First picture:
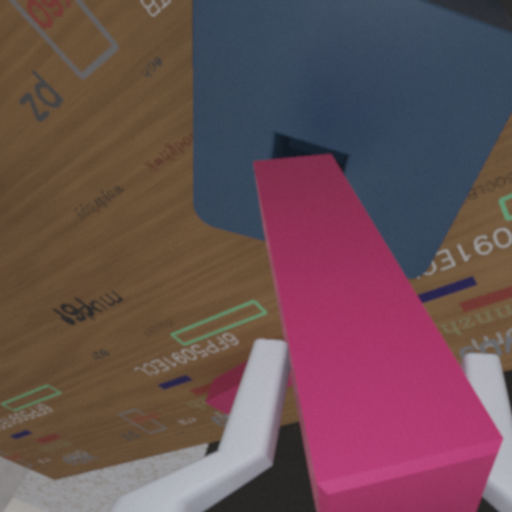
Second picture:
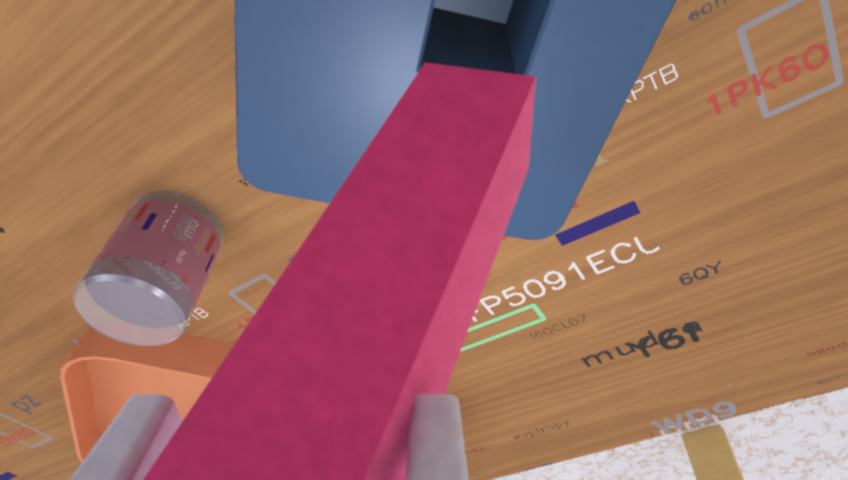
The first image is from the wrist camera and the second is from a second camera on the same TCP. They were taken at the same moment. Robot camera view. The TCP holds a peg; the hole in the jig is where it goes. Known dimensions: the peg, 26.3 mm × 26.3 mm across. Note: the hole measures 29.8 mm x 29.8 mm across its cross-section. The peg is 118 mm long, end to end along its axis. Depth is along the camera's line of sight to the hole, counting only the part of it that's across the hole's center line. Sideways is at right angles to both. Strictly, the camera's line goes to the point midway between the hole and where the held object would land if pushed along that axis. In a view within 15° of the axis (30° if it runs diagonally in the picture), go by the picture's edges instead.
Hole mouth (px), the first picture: [304, 178]
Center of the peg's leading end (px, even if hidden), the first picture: [295, 193]
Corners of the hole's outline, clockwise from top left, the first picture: [274, 133], [348, 156], [331, 217], [265, 198]
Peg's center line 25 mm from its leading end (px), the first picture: [307, 225]
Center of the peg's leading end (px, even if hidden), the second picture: [480, 114]
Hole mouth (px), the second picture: [484, 30]
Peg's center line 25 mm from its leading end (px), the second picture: [447, 180]
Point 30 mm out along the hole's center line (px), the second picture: [490, 79]
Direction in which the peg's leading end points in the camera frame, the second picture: [0.35, -0.71, 0.61]
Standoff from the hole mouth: 28.7 mm
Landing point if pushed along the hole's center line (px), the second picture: [476, 64]
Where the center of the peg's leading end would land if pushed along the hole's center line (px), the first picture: [308, 156]
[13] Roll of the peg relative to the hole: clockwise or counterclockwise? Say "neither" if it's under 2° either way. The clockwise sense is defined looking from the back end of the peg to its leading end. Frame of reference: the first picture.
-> Counterclockwise
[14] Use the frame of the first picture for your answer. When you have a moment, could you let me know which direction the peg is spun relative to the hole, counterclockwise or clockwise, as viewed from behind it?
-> Counterclockwise
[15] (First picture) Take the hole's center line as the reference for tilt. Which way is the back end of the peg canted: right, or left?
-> It's canted right.
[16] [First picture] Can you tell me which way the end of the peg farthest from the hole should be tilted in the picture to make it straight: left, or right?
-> Left
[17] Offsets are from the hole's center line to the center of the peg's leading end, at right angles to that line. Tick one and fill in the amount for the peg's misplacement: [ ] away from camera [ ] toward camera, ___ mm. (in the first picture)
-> Toward camera, 9.8 mm
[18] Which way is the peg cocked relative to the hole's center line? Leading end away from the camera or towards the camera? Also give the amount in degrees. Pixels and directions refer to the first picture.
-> 13° away
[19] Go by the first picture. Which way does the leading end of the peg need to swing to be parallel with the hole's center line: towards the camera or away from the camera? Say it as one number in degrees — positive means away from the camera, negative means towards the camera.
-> -13
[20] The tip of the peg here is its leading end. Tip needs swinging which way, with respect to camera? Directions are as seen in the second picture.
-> Away from the camera.
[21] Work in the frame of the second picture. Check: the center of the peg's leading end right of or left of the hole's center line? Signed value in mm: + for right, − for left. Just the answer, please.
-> -3.3
